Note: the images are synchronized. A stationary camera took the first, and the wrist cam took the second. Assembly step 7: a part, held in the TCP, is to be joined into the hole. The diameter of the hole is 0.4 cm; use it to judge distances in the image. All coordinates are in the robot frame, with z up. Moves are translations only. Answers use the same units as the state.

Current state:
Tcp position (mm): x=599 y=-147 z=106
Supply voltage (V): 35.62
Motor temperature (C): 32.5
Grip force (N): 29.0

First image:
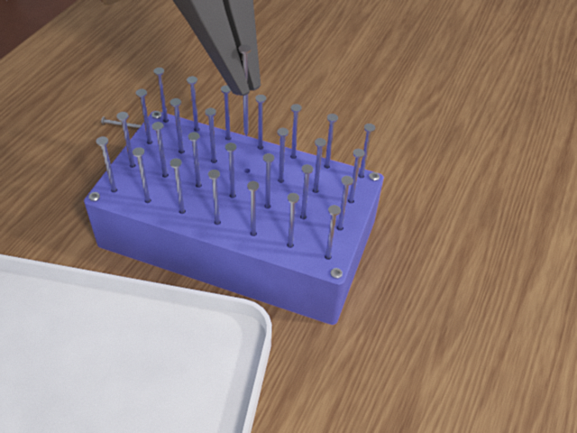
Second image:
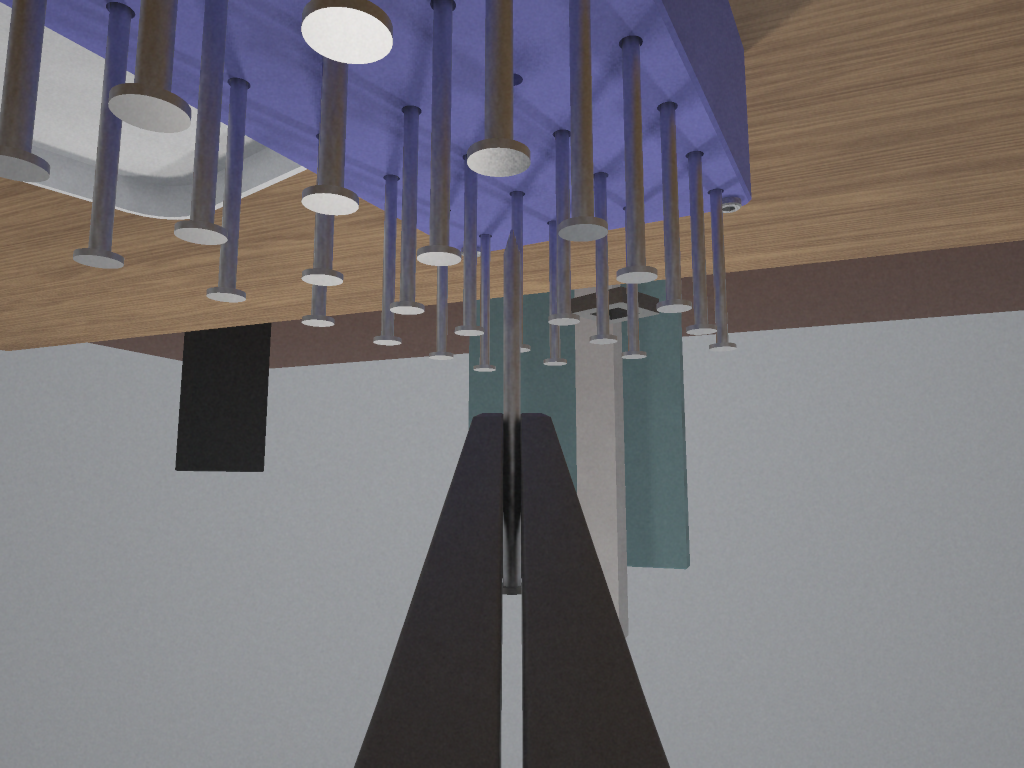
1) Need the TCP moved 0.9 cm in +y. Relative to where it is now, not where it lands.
x=0 y=9 z=0
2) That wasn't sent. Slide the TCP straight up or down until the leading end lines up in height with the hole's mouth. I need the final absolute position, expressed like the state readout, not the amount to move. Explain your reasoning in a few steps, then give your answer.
Now at x=599 y=-147 z=106
Move by x=0 y=0 z=-29
x: 599 + 0 = 599
y: -147 + 0 = -147
z: 106 - 29 = 77
=> x=599 y=-147 z=77
